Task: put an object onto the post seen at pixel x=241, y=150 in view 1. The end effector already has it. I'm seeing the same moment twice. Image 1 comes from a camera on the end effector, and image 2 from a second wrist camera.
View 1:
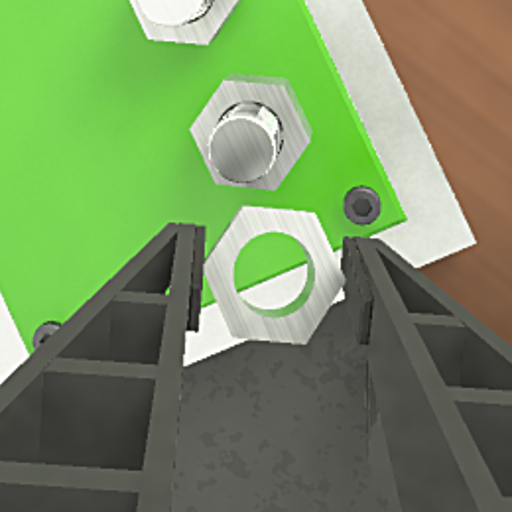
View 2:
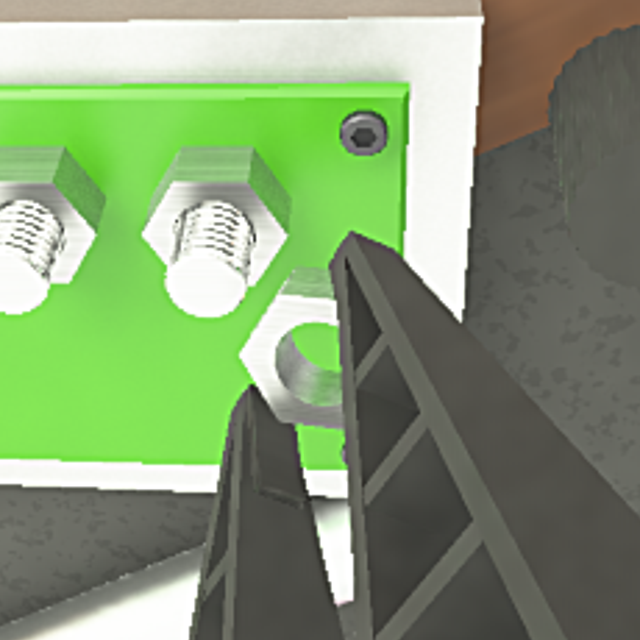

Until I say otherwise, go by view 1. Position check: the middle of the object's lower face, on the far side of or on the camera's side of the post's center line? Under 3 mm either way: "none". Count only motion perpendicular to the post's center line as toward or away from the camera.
far side

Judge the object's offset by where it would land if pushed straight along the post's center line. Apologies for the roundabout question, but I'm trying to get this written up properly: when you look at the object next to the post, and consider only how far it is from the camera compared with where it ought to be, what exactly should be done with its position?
Move it closer to the camera

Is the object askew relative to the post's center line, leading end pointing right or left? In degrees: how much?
3° left

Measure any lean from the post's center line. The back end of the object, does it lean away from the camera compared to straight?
No

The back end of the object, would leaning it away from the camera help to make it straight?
Yes

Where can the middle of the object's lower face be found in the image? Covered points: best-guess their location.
(269,268)

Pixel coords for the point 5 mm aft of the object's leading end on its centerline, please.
(272,271)

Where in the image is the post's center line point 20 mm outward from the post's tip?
(222,185)

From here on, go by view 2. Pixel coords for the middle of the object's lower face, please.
(334,331)

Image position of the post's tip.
(205,287)

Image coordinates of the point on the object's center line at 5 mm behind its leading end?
(326,350)

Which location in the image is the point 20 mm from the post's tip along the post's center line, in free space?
(184,403)

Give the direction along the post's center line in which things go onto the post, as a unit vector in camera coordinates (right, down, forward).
[0.12, -0.62, 0.78]

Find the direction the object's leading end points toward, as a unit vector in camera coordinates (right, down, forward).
[0.29, -0.40, 0.87]

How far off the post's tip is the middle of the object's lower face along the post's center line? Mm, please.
4.5 mm

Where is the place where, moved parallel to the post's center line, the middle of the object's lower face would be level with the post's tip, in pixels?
(336,306)

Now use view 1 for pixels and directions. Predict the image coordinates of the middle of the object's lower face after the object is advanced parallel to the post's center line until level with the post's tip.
(272,257)

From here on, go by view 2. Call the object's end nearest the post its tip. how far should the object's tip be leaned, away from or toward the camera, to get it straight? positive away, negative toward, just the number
-13°

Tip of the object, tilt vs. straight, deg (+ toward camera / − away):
-13°
